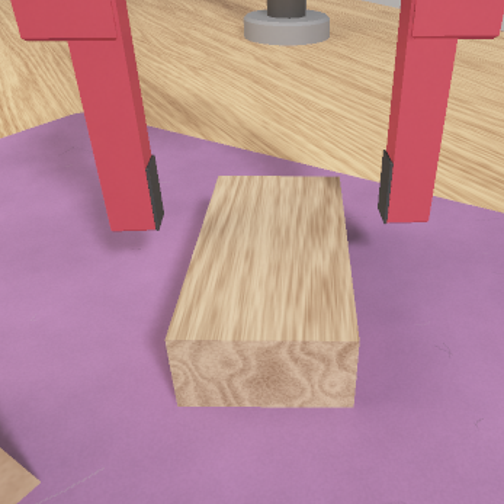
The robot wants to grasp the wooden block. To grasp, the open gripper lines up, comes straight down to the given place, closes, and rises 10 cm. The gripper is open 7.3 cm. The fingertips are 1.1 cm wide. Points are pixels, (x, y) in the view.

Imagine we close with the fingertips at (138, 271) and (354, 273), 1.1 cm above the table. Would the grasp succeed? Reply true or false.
true
